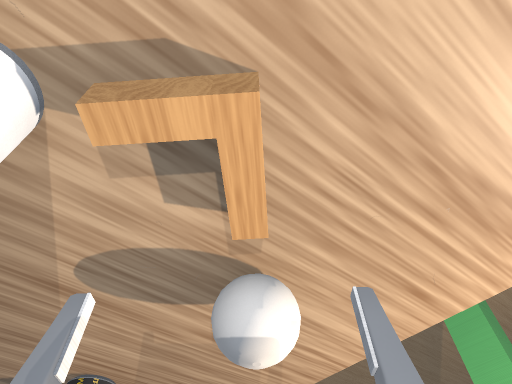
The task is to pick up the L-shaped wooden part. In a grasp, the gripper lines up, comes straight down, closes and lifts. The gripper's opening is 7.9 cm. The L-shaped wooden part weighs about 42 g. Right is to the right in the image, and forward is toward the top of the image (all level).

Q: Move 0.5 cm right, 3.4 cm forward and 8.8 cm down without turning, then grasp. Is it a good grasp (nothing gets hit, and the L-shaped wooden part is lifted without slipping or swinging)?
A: No.

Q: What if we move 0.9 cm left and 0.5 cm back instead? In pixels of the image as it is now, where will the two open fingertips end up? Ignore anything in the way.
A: (68, 306) and (319, 300)

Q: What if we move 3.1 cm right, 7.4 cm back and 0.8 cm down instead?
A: (214, 375) and (386, 371)
